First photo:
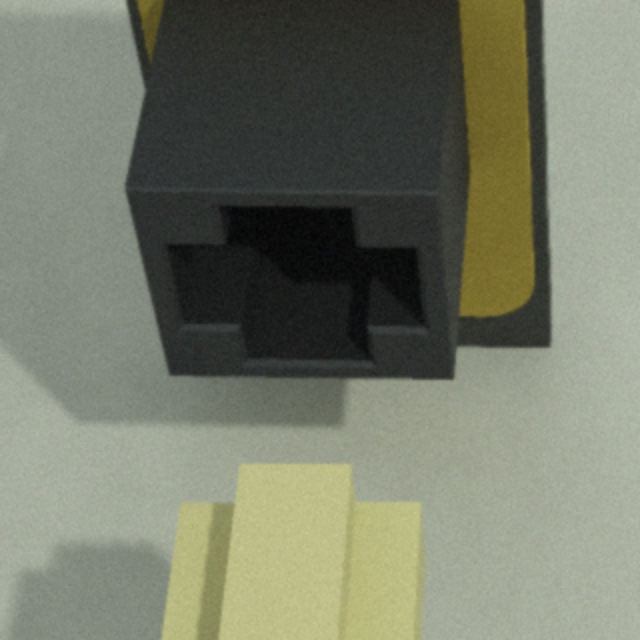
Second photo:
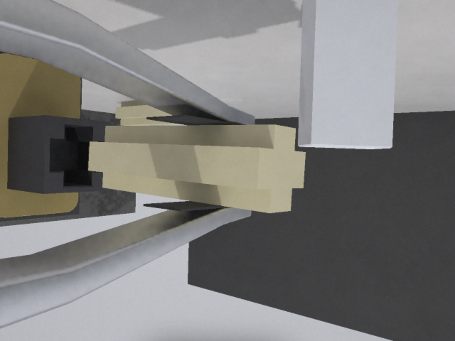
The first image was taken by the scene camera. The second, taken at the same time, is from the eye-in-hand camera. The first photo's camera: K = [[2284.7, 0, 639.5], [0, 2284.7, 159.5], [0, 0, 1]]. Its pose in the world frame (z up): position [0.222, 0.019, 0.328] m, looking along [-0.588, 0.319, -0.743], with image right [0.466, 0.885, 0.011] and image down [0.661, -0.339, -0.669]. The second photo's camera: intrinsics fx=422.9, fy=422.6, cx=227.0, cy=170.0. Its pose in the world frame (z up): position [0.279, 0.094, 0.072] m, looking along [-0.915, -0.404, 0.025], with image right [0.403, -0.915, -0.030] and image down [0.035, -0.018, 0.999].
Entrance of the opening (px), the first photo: x=297, y=290
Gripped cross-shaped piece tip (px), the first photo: x=305, y=533
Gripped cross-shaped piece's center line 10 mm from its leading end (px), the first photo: x=299, y=598
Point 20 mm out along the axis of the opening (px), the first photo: x=281, y=404
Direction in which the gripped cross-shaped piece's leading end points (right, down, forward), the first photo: [-0.02, -0.73, 0.69]
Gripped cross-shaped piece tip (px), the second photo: x=115, y=157
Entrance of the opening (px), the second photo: x=79, y=155
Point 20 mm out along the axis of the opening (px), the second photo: x=100, y=156
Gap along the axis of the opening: 0.041 m
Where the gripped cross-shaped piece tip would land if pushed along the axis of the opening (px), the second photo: x=70, y=155
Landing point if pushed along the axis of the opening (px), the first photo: x=335, y=289
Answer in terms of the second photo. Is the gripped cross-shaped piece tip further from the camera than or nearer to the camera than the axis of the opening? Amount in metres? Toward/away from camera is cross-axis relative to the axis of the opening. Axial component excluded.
Nearer, 0.006 m
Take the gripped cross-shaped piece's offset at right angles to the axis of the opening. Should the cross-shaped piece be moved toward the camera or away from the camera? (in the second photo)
away from the camera
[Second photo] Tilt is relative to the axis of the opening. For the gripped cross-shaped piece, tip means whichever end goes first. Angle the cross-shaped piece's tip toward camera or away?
toward
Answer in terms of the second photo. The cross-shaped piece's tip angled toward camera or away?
away
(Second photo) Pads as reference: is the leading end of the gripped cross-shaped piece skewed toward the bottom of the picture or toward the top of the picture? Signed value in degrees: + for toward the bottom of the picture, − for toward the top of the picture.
-1
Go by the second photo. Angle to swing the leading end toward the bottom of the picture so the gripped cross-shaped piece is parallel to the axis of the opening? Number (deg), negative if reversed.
1
